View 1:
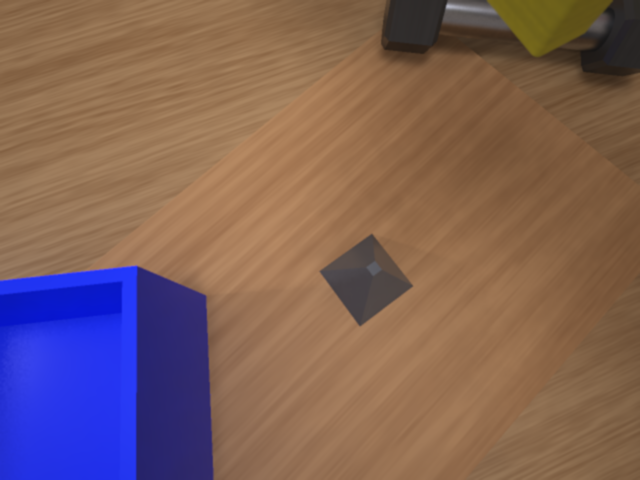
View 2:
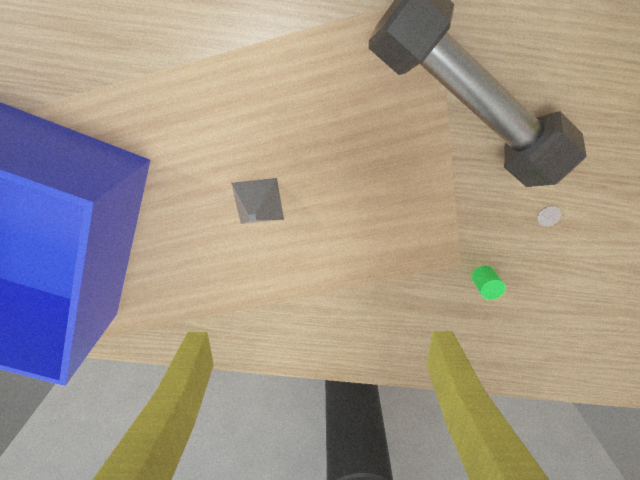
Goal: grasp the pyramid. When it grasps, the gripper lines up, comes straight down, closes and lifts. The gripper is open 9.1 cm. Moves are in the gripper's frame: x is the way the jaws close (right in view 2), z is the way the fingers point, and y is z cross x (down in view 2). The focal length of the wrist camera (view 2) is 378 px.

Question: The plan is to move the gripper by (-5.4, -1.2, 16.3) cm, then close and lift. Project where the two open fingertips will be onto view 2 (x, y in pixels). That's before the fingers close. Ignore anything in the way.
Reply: (192, 185) and (309, 184)

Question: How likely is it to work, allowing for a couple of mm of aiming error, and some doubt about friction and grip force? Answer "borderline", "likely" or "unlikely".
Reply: unlikely
